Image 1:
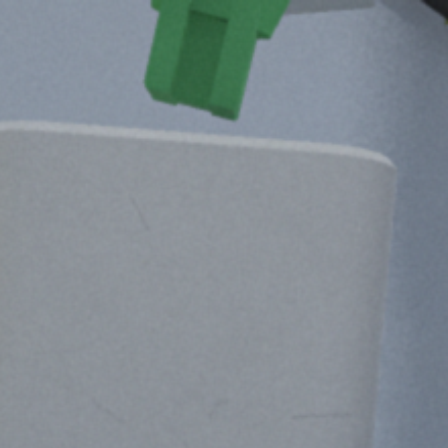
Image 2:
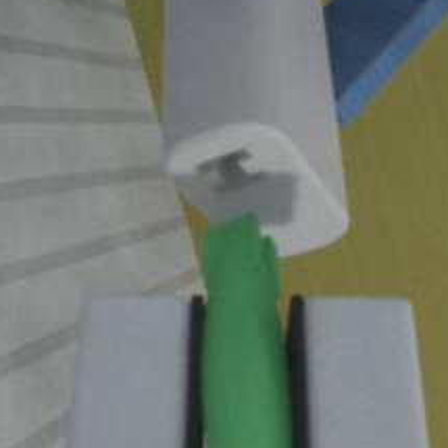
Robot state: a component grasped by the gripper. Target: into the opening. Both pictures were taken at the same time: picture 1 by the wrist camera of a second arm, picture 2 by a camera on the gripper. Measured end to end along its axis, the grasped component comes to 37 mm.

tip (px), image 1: (191, 105)
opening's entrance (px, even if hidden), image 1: (291, 161)
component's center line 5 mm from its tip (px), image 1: (207, 37)
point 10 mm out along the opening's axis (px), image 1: (302, 20)
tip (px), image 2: (240, 236)
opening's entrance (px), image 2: (231, 172)
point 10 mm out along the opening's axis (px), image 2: (234, 242)
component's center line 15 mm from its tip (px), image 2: (244, 331)
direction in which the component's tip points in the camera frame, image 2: [-0.03, -0.73, 0.68]
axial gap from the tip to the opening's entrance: 4 mm
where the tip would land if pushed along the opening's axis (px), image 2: (239, 209)
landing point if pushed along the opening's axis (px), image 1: (188, 159)
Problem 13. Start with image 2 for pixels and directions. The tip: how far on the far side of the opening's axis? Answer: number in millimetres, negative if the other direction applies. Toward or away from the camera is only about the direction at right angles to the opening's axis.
8
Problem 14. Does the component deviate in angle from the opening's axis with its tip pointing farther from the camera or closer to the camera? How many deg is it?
11.1° farther
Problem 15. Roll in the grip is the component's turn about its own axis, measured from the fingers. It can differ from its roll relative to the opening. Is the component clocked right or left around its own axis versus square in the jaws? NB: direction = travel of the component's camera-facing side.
left
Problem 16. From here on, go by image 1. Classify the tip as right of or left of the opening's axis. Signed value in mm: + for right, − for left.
-8
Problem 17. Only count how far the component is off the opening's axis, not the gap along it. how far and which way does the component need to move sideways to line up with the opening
8 mm right
